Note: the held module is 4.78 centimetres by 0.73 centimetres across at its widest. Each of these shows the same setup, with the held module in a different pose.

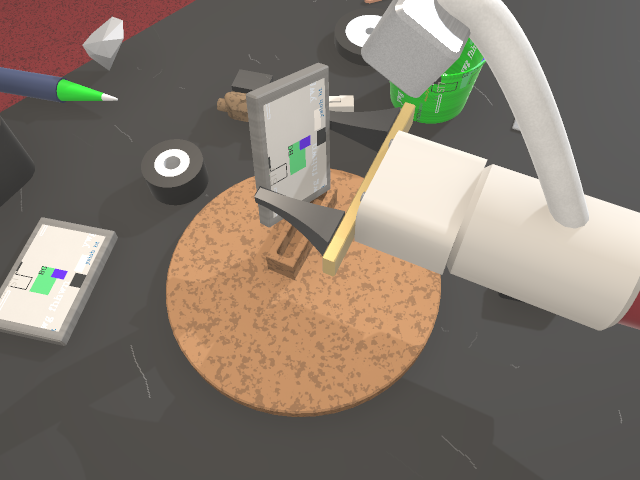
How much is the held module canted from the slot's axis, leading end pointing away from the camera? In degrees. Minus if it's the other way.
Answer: -21
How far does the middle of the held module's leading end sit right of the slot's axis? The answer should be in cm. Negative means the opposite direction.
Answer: -0.2

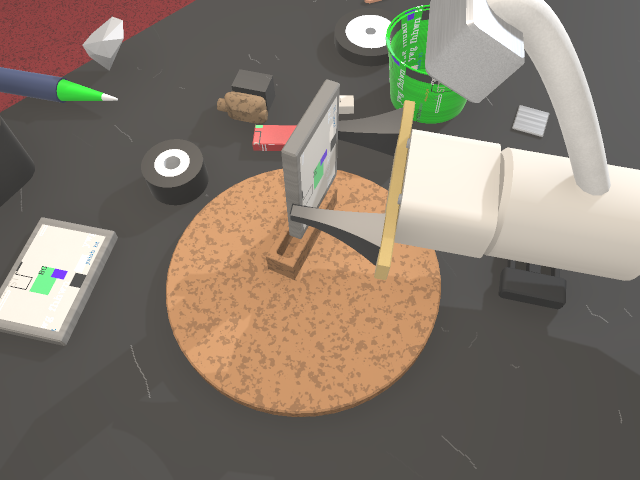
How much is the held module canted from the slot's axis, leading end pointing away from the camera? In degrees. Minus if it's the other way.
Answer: +1
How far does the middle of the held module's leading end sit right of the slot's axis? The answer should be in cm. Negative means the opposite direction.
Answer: +0.7

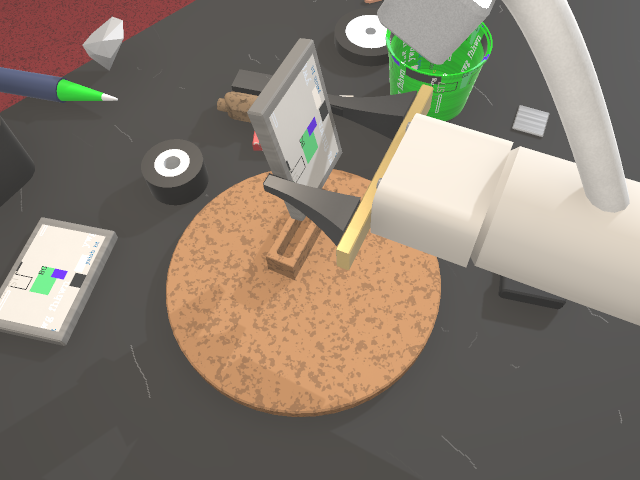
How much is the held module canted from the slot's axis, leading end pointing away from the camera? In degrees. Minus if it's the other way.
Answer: -5
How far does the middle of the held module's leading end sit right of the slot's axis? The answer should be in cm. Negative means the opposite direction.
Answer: +0.9

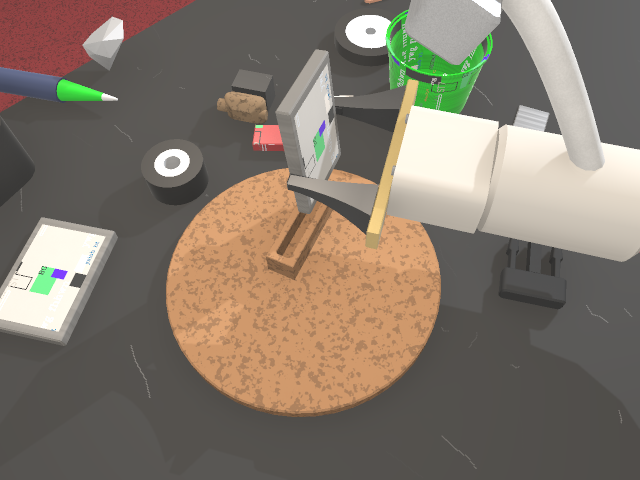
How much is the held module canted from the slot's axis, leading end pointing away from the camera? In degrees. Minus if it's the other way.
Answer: -6
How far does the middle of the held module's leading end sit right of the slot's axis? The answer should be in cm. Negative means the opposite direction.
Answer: +1.1

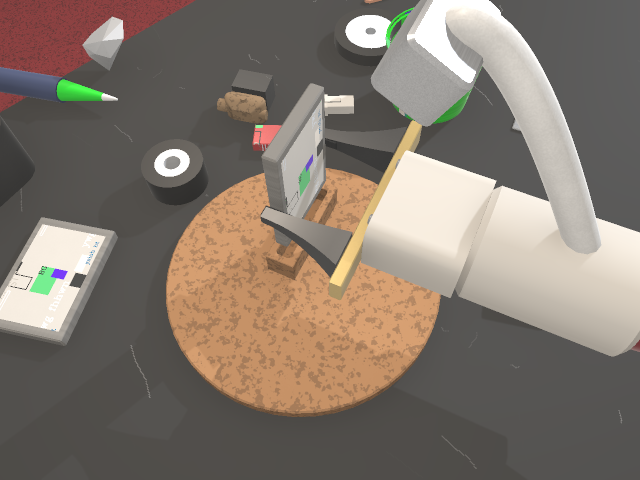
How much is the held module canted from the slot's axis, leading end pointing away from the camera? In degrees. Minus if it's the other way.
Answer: 0
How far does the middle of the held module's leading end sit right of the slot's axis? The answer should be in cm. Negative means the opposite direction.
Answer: 0.0

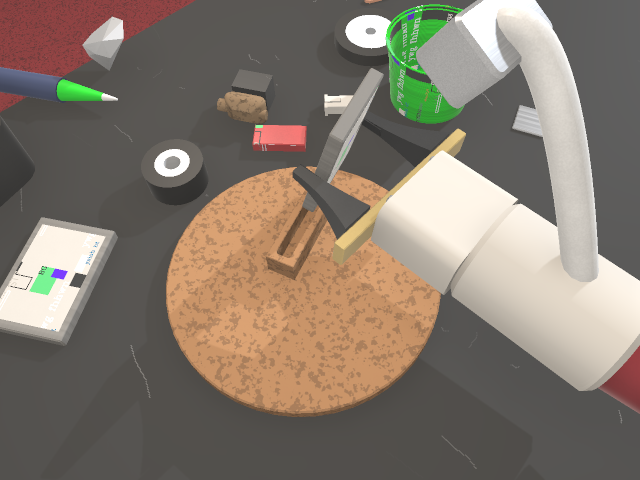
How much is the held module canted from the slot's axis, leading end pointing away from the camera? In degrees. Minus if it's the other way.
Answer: +7
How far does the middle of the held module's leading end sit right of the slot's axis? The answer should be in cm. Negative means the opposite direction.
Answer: +1.4

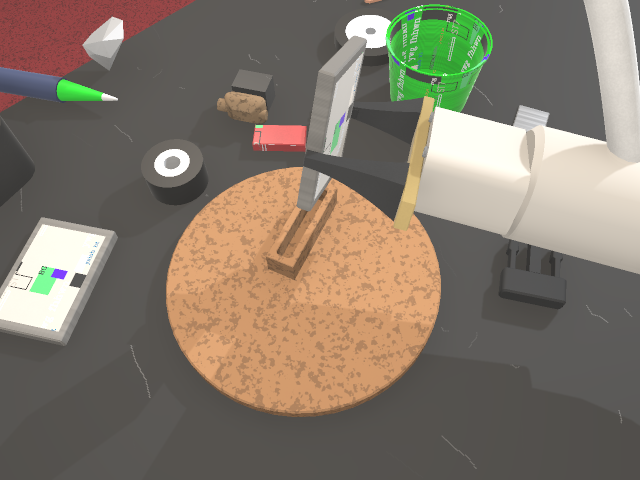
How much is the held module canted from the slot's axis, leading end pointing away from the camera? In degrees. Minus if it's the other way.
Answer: -18
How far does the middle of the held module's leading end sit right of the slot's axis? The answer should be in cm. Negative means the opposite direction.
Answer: +1.0

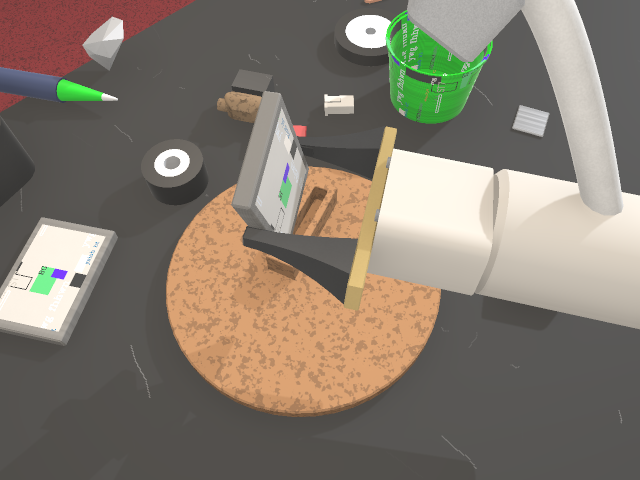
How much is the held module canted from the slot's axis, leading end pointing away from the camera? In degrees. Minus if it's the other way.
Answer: +13
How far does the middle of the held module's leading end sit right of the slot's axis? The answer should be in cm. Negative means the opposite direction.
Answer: -0.5
